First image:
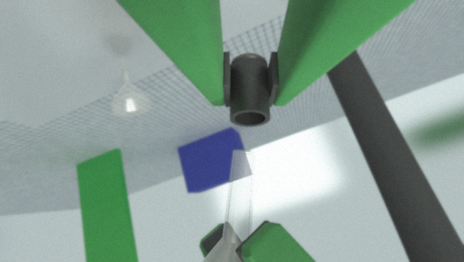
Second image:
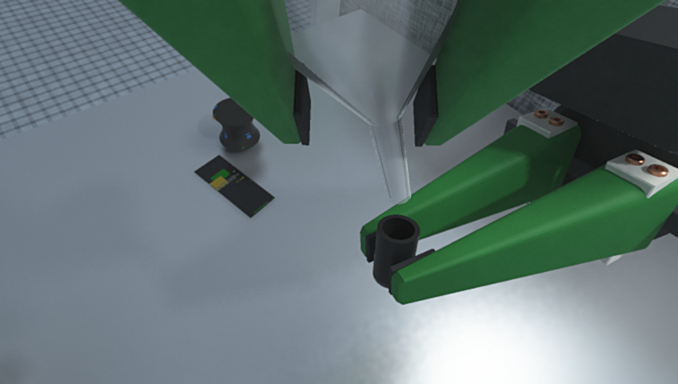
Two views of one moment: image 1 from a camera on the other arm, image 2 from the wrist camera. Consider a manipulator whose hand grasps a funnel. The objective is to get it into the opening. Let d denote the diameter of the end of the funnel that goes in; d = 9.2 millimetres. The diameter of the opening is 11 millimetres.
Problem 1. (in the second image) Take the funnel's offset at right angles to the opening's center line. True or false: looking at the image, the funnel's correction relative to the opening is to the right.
True
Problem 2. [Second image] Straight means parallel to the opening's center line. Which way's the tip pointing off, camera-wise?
Away from the camera.
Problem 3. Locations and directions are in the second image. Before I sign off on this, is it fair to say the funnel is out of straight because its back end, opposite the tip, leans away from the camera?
No
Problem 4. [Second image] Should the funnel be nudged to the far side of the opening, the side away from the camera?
No
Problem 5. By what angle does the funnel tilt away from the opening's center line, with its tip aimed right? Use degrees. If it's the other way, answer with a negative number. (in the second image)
14
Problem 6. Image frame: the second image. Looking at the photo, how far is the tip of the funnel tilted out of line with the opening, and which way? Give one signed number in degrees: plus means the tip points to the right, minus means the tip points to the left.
14°
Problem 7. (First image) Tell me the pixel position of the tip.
(244, 151)
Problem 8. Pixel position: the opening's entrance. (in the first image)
(250, 119)
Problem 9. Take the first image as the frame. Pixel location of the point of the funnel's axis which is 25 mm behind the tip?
(237, 228)
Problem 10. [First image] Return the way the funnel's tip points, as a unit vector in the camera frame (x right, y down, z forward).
[0.09, -0.99, 0.13]
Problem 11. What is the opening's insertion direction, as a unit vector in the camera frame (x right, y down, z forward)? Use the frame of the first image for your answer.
[0.00, -0.93, 0.37]
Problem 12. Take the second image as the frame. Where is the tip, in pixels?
(399, 196)
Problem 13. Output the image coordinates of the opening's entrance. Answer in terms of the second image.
(398, 228)
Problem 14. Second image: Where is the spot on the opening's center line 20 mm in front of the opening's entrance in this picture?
(405, 179)
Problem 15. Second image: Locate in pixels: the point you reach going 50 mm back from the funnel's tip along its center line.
(368, 36)
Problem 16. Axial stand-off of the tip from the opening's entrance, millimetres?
12 mm
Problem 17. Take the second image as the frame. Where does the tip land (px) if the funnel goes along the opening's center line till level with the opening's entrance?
(395, 224)
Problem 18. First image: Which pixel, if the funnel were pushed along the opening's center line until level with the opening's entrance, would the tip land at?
(244, 119)
